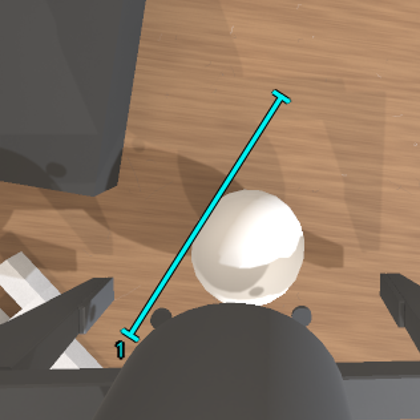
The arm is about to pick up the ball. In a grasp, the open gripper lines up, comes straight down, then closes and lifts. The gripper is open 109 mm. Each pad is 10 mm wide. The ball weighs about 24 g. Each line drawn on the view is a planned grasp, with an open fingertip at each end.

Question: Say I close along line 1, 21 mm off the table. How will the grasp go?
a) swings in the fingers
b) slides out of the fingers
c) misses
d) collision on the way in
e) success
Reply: b
